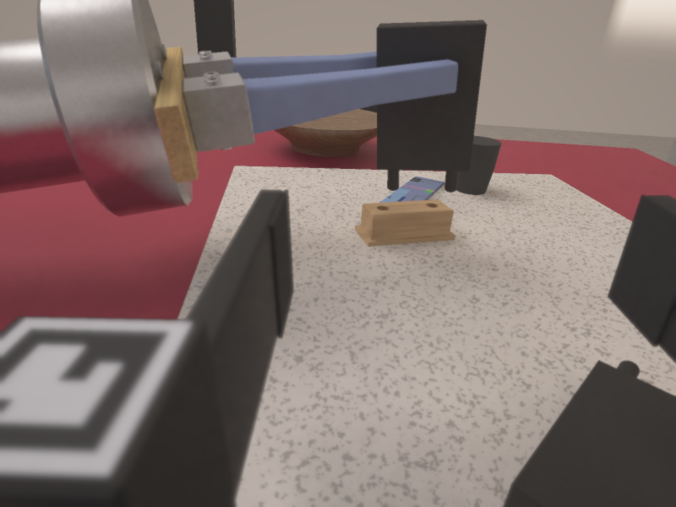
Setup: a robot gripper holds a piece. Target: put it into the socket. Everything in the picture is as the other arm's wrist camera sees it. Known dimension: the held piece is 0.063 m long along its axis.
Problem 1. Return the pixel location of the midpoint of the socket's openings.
[408, 206]

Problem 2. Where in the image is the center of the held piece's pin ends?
[421, 189]

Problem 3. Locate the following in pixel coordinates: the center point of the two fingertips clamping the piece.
[432, 68]

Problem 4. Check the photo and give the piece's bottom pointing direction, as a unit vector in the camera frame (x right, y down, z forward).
[0.05, 0.83, 0.56]

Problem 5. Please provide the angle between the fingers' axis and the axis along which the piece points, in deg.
90

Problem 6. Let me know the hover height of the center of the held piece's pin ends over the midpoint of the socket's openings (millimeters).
10.4

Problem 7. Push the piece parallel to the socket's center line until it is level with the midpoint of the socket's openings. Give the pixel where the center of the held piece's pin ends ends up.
[418, 212]

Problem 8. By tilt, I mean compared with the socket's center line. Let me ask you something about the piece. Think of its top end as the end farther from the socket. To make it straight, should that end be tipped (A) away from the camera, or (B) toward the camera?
A

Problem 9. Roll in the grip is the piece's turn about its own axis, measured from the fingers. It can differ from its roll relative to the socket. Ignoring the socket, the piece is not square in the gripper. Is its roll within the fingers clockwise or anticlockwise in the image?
Clockwise

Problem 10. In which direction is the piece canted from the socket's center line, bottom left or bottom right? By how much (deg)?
5° right

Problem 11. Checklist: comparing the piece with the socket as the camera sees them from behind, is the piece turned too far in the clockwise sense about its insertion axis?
Yes

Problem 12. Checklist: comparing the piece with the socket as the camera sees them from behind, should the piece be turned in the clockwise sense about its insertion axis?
No

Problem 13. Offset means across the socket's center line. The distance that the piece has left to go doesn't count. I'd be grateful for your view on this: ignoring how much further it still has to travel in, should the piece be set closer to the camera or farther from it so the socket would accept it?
farther

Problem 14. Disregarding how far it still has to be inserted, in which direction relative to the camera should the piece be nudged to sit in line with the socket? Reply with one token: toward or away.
away

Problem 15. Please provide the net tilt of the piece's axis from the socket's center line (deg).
9
